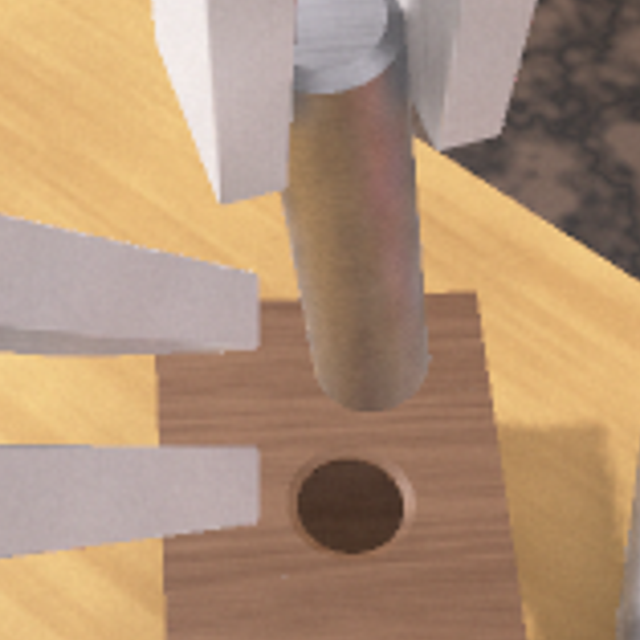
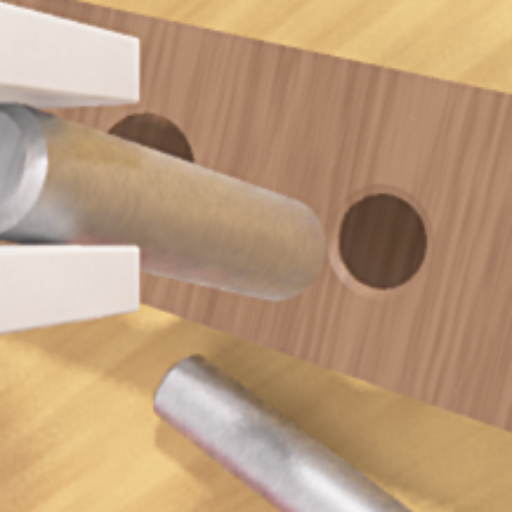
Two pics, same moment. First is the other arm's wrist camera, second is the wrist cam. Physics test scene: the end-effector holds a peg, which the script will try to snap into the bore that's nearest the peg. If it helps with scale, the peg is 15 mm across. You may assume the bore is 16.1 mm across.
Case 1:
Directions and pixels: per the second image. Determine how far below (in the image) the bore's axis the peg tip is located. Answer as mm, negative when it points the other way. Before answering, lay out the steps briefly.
Tip at [283, 250], bore at [379, 241]
Gap along the axis ≈ 36.6 mm
Pushed straight in, it lands at [385, 246]
Its miss has a component of 5.2 px toward the bottom of the picture
Scale that way ≈ 6.01 px/mm
Offset = 5.2 / 6.01 = 0.9 mm
Answer: 0.9
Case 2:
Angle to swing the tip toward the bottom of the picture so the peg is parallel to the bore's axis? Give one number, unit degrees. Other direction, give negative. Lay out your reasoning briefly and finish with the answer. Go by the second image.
Tip at [283, 250]
50 mm back along its center line: [86, 194]
If it were straight, that would be at [85, 257]
The difference has a component of 63.7 px toward the top of the picture
At about 8.52 px/mm, that's 63.7 / 8.52 = 7.5 mm
Its tail end leans asin(7.5 / 50) = 9° that way, so its tip points toward the bottom of the picture
Answer: -9
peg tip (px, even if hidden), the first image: [372, 366]
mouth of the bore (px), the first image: [350, 502]
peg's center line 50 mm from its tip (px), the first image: [341, 141]
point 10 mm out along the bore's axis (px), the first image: [355, 471]
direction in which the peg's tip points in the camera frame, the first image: [0.14, 0.43, 0.89]
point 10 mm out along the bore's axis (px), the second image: [353, 242]
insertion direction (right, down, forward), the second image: [0.56, 0.00, 0.83]
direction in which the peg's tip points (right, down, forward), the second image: [0.56, 0.15, 0.81]
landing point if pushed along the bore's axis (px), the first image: [353, 495]
